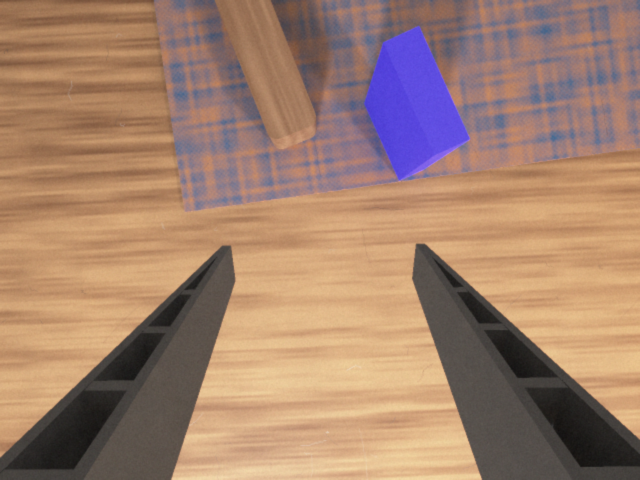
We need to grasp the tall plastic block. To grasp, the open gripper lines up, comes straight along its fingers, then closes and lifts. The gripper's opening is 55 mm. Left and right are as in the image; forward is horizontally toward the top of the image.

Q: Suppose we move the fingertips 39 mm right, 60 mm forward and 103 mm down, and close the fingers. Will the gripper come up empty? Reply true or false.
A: false

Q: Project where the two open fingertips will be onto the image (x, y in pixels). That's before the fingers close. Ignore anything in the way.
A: (343, 146) and (438, 145)

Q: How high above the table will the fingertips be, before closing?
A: 11 mm
